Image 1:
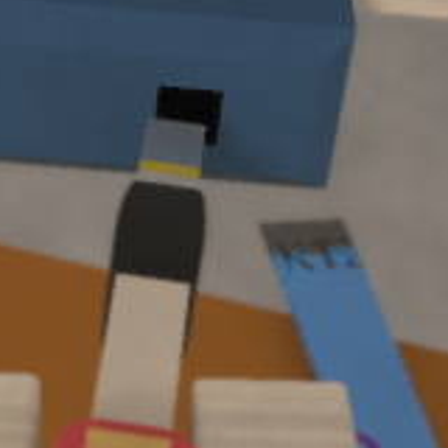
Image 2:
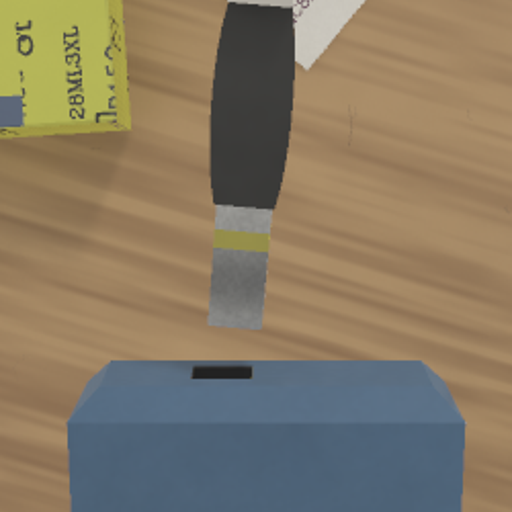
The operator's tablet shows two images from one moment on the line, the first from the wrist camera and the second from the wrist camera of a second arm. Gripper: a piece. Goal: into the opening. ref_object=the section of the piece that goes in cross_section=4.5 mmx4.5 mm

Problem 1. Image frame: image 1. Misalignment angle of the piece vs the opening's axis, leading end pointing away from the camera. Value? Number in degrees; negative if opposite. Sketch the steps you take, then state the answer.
If it were straight, the piece would be seen about 33° from end-on
It's seen about 31° from end-on
Its tail end leans 33 - 31 = 2° towards the camera, so its leading end points away from the camera
=> 2
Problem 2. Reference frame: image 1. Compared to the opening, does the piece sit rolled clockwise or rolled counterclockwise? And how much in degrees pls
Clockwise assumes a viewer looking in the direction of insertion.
clockwise, 1 degree
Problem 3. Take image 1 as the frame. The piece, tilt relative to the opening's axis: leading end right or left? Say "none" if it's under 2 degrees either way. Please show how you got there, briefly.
Leading end at (173, 145)
30 mm back along its center line: (138, 376)
If it were straight, that would be at (175, 391)
The difference has a component of 36.6 px left
At about 14.98 px/mm, that's 36.6 / 14.98 = 2.4 mm
Its tail end leans asin(2.4 / 30) = 5° that way, so its leading end points right
=> right
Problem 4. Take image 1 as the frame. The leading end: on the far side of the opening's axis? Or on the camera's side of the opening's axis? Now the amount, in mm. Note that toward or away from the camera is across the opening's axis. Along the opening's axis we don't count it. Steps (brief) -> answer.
Image 1: leading end at (173, 145), opening at (187, 116)
Image 2: leading end at (235, 322), opening at (222, 372)
Let g be the gap along the axis, d the offset away from image 1's camera, and s the offset to the right in image 1
s ≈ -1.2 mm
In image 1 it looks 2.2 mm out along the axis: 0.53 g + 0.85 d + 0.01 s = 2.2
In image 2 it looks 4.2 mm out along the axis: 0.98 g + 0.21 d - 0.02 s = 4.2
Solving: g = 4.3 mm, d = -0.1 mm
=> camera's side, 0.1 mm
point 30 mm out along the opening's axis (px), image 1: (192, 352)
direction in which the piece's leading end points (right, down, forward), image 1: [0.10, -0.61, 0.79]
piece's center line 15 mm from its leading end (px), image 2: (250, 140)
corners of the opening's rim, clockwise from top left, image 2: (194, 365), (251, 365), (251, 378), (192, 378)
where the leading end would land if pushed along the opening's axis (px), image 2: (236, 372)
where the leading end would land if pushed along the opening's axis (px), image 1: (173, 115)
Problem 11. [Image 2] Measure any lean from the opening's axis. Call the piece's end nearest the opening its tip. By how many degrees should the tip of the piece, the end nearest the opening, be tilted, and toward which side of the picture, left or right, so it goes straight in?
5° to the right
